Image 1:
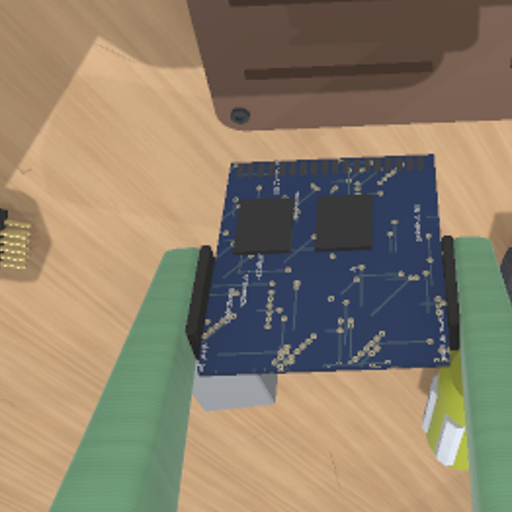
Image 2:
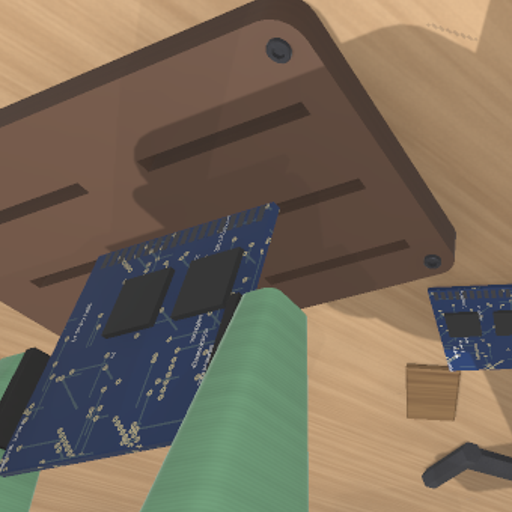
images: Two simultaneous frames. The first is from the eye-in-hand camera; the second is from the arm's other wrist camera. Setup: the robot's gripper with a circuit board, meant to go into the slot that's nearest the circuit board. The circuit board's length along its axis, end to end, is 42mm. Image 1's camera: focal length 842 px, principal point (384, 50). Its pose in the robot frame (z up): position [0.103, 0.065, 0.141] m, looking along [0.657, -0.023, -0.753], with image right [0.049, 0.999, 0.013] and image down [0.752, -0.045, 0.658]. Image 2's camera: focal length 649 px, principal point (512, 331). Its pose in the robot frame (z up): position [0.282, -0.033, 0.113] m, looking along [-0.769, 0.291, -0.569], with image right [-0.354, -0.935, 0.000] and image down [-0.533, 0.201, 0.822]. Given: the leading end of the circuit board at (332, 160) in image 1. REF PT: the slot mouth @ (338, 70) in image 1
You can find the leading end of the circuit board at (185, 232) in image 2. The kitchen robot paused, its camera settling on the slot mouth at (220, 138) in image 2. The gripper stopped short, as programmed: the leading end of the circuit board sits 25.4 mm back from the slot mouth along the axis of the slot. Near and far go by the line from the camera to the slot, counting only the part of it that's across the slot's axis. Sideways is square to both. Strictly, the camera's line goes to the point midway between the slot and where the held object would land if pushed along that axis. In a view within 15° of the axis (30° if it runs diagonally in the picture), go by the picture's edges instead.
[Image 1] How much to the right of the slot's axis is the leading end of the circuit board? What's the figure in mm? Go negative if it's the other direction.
0
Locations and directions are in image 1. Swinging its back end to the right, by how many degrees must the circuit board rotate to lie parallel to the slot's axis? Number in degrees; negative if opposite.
0
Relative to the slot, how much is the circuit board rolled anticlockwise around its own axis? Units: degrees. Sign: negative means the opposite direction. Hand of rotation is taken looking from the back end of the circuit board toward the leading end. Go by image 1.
0
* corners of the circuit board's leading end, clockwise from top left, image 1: (231, 162), (433, 153), (433, 158), (232, 167)
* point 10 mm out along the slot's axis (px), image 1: (337, 103)
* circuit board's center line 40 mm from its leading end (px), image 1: (324, 355)
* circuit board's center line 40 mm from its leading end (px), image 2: (103, 441)
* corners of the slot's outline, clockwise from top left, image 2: (136, 161), (301, 101), (311, 114), (148, 172)
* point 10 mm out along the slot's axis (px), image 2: (207, 173)
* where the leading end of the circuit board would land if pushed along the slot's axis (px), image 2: (222, 138)
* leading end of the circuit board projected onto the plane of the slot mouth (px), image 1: (336, 70)
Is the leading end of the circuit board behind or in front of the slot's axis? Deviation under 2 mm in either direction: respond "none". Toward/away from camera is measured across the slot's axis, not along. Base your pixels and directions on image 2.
none
